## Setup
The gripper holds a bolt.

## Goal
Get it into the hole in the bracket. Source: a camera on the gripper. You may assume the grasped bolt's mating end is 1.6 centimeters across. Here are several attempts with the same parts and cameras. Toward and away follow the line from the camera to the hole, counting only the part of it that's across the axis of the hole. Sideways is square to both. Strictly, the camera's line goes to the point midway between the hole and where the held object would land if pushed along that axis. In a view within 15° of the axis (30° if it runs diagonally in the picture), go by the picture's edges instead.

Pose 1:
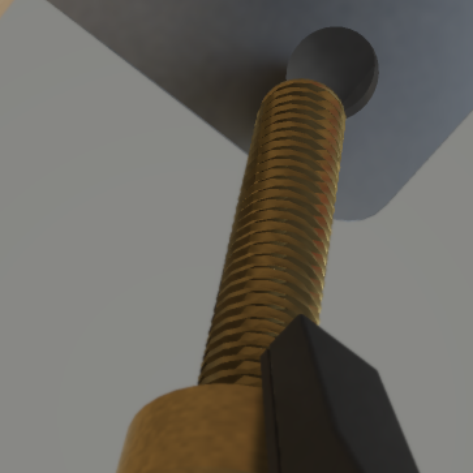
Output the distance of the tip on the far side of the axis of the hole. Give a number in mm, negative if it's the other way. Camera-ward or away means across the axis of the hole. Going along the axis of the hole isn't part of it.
3.9

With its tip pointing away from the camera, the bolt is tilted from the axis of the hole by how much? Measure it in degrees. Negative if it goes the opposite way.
-13

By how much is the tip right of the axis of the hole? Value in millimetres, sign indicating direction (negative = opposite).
-7.2

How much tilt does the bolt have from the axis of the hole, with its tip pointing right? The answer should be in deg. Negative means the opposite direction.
15

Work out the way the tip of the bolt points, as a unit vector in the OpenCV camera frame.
[0.16, -0.76, 0.63]

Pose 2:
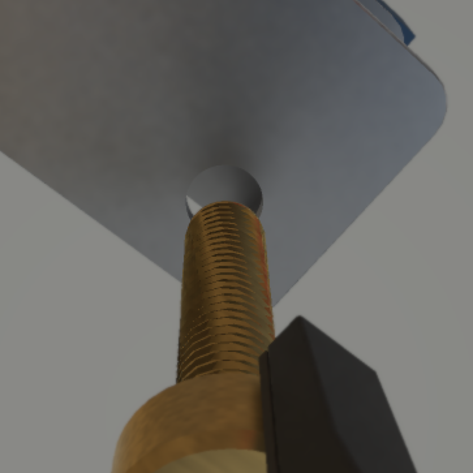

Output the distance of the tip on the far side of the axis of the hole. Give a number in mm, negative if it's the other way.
0.0

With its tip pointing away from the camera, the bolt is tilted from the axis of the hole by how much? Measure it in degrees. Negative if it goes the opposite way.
0

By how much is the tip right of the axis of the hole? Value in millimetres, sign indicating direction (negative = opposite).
0.0

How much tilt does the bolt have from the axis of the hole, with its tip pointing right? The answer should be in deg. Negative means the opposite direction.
0

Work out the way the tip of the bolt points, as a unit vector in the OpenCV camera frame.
[0.01, -0.54, 0.84]
